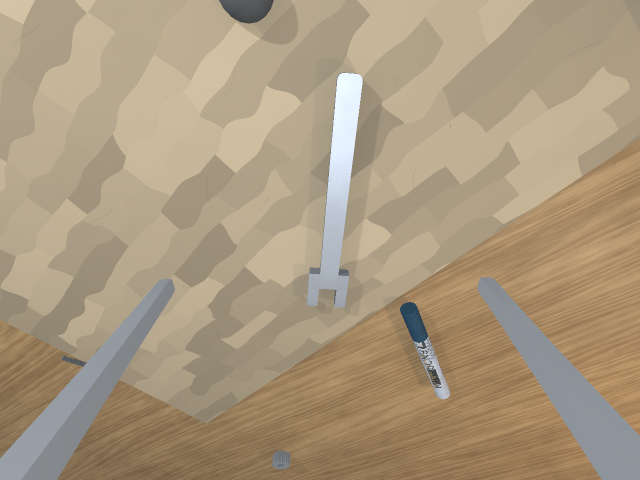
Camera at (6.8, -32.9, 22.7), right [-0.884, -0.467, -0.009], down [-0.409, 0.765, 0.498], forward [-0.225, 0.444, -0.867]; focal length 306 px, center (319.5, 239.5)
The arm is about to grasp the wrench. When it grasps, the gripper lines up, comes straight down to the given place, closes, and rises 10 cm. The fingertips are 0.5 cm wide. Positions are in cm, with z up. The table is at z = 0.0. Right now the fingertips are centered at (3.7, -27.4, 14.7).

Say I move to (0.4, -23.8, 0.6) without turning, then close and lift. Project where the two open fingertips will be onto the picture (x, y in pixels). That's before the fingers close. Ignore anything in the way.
(277, 221) and (402, 220)

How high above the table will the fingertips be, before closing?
0.6 cm

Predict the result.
It's held firmly, and lifts cleanly.

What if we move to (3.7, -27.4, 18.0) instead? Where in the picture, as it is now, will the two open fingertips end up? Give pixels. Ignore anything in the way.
(113, 371) and (541, 371)

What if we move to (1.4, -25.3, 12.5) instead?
(235, 305) and (465, 304)

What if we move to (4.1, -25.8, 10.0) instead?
(199, 244) and (408, 242)

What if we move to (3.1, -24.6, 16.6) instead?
(146, 390) and (461, 390)

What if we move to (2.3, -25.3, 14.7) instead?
(198, 338) and (469, 337)

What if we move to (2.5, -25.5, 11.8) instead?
(217, 283) and (442, 282)

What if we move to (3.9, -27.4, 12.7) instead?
(190, 251) and (453, 250)

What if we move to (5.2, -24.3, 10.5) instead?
(164, 264) and (373, 263)
